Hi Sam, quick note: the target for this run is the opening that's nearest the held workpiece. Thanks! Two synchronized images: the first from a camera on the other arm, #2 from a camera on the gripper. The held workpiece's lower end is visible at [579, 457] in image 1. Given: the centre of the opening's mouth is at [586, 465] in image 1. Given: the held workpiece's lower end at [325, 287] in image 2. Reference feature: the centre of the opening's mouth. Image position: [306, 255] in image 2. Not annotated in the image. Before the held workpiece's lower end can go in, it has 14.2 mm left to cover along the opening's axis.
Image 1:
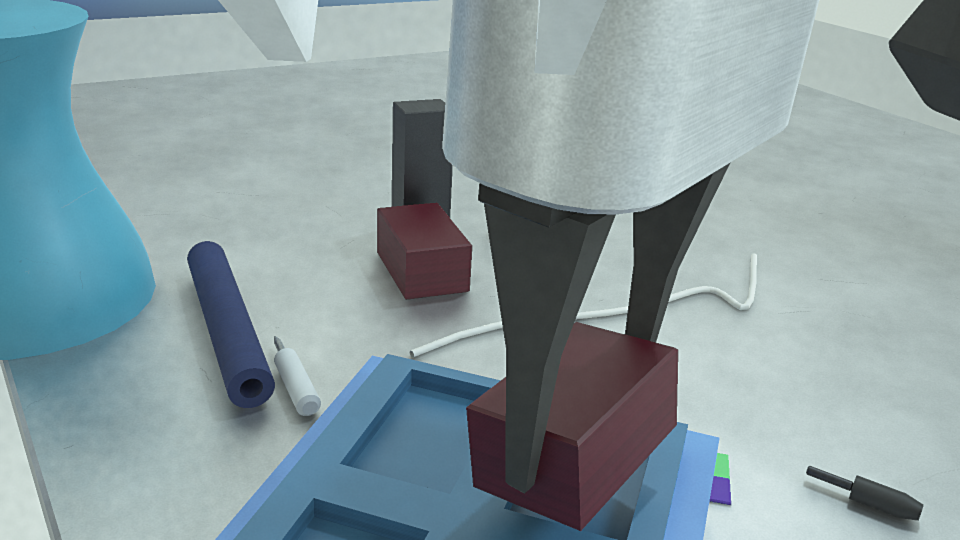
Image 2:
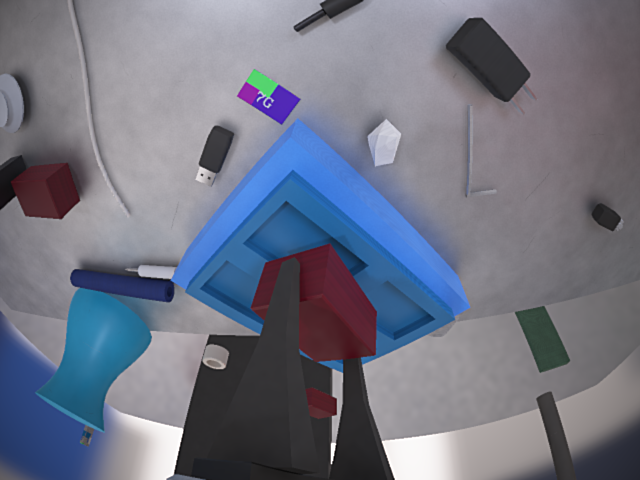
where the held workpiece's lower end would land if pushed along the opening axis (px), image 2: [325, 269]
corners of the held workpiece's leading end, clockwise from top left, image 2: [268, 261], [329, 243], [374, 309], [322, 319]
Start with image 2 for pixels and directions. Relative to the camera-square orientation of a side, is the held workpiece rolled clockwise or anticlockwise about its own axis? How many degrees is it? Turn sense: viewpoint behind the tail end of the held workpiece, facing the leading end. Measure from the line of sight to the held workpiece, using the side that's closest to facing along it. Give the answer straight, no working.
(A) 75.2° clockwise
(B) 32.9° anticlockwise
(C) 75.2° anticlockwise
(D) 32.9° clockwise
B
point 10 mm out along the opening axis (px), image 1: [589, 440]
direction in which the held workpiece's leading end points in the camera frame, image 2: [0.13, -0.69, 0.71]
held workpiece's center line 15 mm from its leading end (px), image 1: [577, 416]
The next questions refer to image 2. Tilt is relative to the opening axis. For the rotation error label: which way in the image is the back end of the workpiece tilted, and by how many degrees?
Left, 5.3°
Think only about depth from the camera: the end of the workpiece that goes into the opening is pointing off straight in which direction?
Toward the camera
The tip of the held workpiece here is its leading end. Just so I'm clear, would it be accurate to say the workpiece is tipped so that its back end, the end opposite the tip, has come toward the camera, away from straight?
No
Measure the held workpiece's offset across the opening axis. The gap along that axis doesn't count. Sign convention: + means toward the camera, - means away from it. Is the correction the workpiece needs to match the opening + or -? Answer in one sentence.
The correction is +.
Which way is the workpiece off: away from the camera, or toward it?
away
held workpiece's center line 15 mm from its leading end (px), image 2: [321, 311]
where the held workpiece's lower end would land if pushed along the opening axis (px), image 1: [574, 493]
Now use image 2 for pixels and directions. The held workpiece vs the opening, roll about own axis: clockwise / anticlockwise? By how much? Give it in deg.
clockwise, 18.1°
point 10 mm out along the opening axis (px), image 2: [305, 267]
